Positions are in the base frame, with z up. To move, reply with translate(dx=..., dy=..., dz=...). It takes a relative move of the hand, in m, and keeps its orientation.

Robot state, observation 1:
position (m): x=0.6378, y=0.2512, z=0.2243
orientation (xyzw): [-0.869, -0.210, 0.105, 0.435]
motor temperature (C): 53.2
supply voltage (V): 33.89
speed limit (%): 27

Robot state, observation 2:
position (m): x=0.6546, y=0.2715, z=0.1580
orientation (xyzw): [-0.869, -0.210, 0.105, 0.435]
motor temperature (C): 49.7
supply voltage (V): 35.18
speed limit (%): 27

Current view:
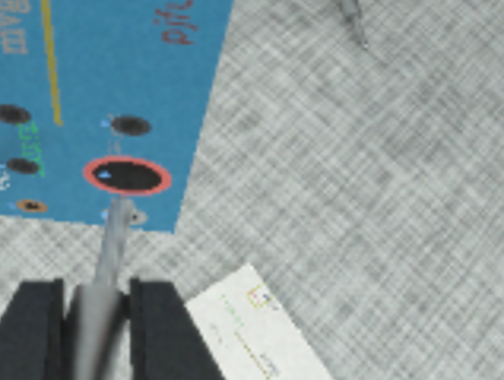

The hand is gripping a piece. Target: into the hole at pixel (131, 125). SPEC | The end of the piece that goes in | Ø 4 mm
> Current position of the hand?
x=0.6546, y=0.2715, z=0.1580
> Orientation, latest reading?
[-0.869, -0.210, 0.105, 0.435]
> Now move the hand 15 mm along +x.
translate(dx=0.0150, dy=0.0000, dz=0.0000)
